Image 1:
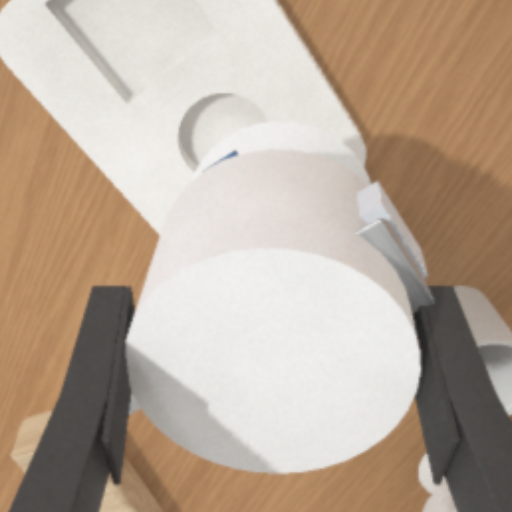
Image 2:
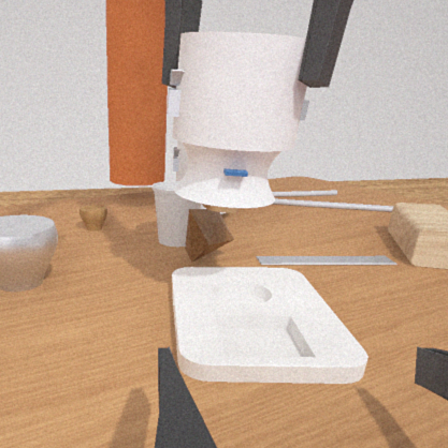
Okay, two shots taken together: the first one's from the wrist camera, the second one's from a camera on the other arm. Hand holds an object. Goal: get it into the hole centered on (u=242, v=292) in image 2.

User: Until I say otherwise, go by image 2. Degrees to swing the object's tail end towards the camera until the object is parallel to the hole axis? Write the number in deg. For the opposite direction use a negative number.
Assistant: -2
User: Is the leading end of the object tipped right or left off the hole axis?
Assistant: Left
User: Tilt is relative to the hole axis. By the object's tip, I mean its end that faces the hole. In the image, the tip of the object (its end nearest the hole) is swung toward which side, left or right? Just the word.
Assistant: left
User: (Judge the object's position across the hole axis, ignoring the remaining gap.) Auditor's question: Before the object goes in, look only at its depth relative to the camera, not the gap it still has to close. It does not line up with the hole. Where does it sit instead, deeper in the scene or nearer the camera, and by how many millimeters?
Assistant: Deeper in the scene, 6.7 mm
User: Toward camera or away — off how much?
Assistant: 6.7 mm away from the camera.
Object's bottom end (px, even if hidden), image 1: [280, 200]
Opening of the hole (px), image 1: [224, 140]
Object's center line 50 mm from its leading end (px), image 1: [274, 302]
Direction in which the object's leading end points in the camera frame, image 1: [0.08, -0.62, 0.78]
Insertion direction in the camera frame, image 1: [0.00, -0.62, 0.78]
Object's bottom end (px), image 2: [221, 207]
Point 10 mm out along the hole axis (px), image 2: [244, 275]
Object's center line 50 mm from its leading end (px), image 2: [237, 101]
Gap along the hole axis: 44.1 mm
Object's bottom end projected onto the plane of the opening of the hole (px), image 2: [215, 285]
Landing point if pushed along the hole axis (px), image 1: [273, 139]
